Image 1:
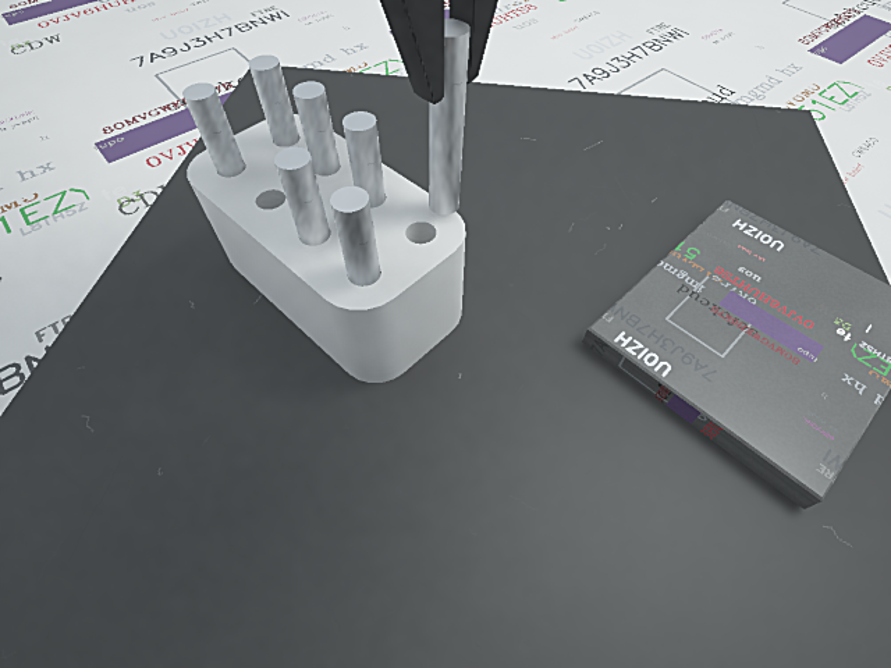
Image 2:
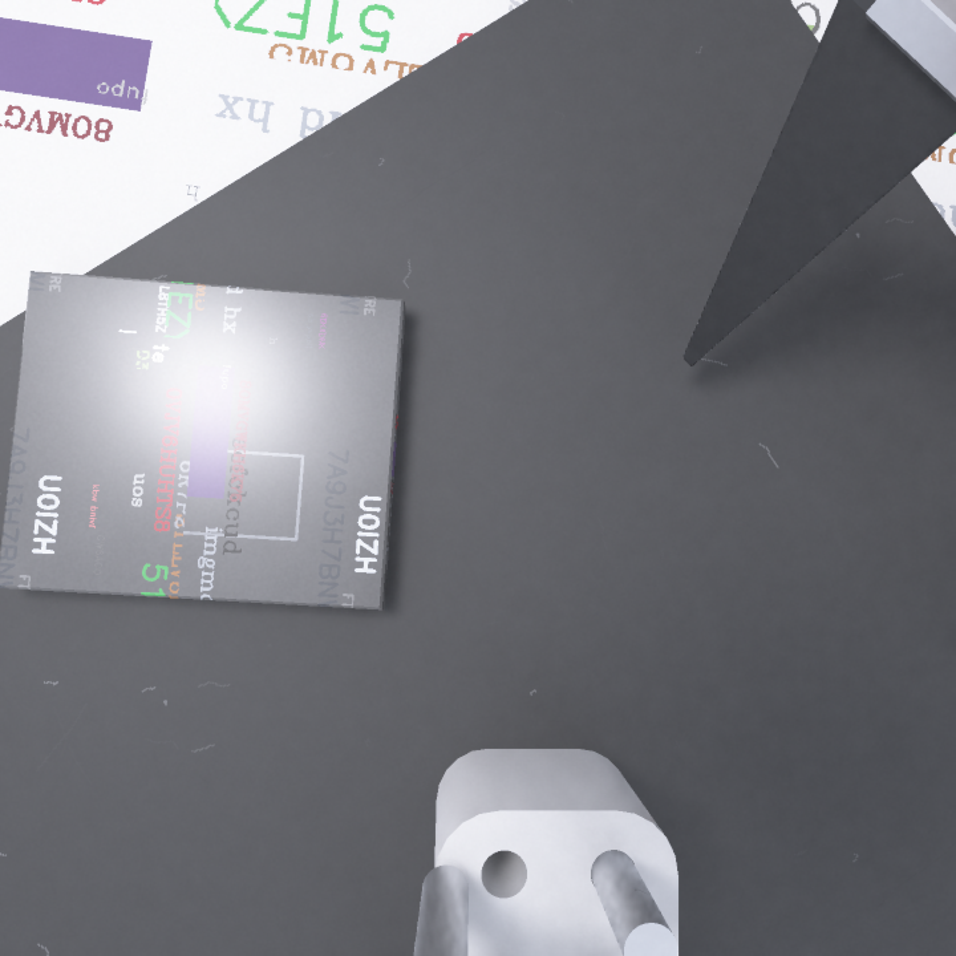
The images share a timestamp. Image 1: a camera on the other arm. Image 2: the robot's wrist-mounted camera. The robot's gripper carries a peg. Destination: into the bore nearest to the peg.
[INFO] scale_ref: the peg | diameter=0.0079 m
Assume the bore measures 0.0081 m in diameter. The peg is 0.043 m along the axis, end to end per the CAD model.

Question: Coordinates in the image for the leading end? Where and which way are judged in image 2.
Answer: (445, 888)

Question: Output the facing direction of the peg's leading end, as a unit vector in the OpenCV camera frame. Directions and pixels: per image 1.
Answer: [-0.03, 0.59, 0.81]

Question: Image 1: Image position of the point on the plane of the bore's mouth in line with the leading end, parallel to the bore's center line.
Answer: (444, 210)

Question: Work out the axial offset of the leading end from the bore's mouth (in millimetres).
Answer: 1.7

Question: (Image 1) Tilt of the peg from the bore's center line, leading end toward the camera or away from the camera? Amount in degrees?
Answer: 1° toward

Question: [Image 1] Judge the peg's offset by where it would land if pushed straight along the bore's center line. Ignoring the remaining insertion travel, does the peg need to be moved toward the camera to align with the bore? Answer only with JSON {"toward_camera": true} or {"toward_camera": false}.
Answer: {"toward_camera": true}

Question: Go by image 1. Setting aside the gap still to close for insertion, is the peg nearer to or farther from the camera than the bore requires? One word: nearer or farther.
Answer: farther

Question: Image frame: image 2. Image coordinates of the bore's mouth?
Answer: (504, 874)

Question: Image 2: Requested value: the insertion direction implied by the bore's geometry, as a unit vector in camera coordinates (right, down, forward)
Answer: [-0.05, 0.06, 1.00]

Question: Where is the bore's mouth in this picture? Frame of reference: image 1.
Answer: (420, 232)

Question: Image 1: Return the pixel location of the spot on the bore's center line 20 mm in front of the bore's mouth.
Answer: (417, 167)

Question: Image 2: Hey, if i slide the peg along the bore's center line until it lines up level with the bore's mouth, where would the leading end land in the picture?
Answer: (445, 883)

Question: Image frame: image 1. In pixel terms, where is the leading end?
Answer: (444, 205)

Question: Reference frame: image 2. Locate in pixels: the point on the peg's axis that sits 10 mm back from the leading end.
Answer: (443, 921)

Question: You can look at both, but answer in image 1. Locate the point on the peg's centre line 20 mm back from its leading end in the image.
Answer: (446, 136)
